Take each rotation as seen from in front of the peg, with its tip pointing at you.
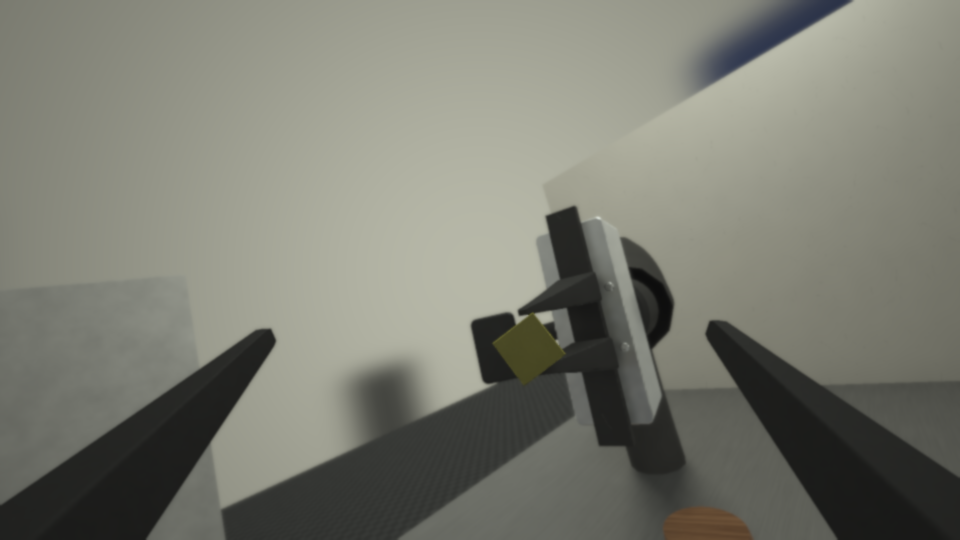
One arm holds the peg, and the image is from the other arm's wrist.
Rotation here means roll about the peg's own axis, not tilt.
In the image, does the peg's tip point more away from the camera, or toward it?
Toward
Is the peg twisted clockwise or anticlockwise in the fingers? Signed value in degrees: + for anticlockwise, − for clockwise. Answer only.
26
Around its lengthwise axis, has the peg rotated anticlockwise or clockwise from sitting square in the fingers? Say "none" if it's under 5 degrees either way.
Anticlockwise
